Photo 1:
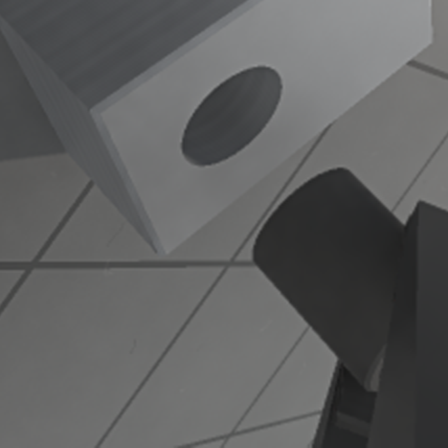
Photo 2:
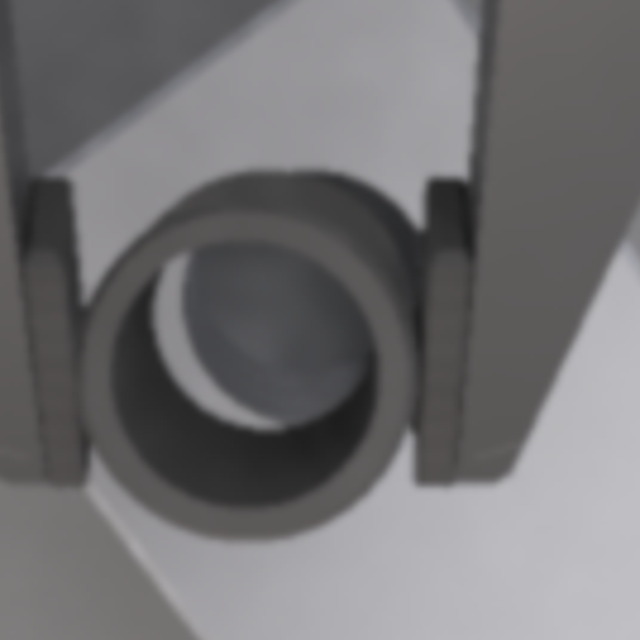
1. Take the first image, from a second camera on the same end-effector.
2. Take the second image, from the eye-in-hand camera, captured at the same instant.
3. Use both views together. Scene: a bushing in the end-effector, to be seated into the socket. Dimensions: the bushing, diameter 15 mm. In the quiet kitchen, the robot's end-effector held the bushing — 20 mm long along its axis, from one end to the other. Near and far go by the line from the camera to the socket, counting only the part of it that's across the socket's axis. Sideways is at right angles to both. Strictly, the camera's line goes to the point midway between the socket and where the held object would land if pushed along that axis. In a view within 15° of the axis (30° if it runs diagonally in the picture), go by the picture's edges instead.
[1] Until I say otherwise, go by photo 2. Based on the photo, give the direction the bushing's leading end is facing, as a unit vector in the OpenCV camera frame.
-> [0.04, -0.26, 0.96]
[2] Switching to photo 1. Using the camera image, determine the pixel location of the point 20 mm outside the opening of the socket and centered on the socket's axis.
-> [339, 219]
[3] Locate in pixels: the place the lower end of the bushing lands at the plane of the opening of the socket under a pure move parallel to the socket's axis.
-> [219, 133]
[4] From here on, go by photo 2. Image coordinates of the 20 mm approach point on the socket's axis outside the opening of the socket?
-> [314, 350]
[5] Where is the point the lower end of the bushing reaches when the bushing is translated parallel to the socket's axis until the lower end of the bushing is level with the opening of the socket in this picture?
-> [270, 278]
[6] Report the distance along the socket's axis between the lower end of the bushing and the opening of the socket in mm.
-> 16 mm
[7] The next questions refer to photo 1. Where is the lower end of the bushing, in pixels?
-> [304, 217]
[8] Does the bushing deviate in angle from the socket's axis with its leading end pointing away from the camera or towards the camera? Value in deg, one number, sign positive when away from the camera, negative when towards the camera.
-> -1.4
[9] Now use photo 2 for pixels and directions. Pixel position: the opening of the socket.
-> [310, 300]
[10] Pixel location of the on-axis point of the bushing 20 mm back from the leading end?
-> [245, 376]
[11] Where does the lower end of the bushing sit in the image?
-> [267, 316]
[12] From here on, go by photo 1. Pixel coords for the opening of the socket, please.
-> [233, 116]
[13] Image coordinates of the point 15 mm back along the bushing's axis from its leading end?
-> [389, 308]
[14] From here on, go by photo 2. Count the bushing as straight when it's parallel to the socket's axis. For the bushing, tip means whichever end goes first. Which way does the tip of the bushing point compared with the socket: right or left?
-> Right
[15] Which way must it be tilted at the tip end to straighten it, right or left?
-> left
